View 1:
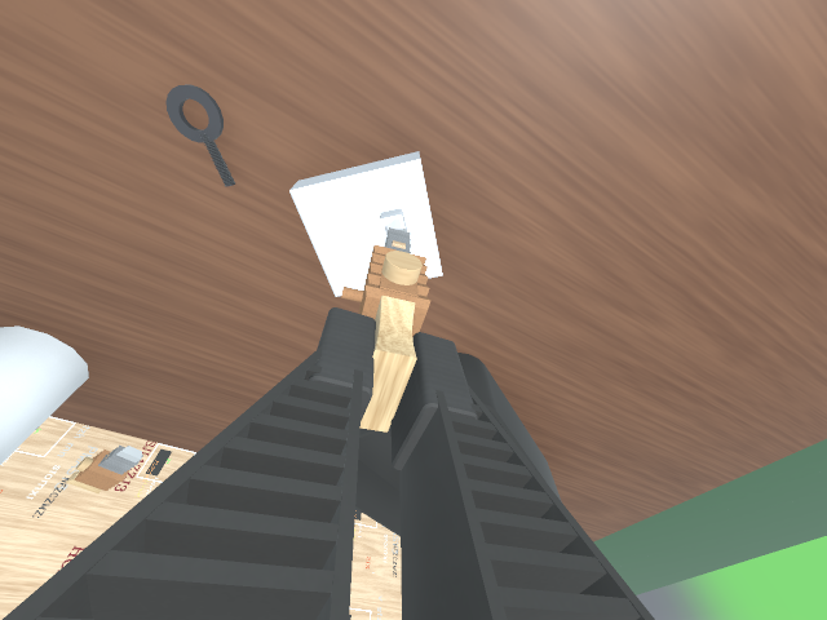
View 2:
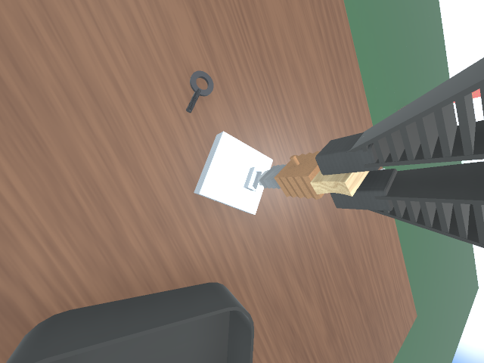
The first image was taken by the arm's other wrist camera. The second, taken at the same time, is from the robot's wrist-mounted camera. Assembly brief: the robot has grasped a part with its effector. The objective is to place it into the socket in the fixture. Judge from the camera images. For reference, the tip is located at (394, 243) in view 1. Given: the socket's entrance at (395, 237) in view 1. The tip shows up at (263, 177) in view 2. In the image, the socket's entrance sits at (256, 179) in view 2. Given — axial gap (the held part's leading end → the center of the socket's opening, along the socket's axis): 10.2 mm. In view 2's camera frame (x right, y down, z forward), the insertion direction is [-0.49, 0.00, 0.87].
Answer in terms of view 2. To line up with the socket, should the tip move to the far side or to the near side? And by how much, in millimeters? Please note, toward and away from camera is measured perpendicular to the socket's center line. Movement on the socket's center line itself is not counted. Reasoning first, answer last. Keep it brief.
View 2: tip at (263, 177), socket at (256, 179)
View 1: tip at (394, 243), socket at (395, 237)
Let g be the gap along the axis, d the offset away from view 2's camera, and s the offset downward in view 2
s ≈ -1.6 mm
In view 2 it looks 6.4 mm out along the axis: 0.55 g + 0.83 d + 0.01 s = 6.4
In view 1 it looks 2.5 mm out along the axis: 0.41 g - 0.59 d + 0.69 s = 2.5
Solving: g = 10.2 mm, d = 1.0 mm
Final answer: Near side, 1.0 mm
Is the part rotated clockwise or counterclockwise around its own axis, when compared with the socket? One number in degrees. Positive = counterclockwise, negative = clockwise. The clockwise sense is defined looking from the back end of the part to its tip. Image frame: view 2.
-28
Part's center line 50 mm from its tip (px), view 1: (388, 315)
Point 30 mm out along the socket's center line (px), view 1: (394, 271)
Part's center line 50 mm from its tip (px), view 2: (311, 174)
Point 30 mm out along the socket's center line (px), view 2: (278, 178)
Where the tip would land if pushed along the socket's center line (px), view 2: (256, 177)
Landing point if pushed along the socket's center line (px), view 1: (395, 234)
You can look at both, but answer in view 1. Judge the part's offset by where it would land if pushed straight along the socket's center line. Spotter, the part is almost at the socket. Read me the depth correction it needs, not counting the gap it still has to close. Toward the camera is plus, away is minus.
-1.8 mm
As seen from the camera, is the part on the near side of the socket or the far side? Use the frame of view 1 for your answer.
near
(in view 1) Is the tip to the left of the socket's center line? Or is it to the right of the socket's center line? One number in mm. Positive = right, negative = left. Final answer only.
-0.4
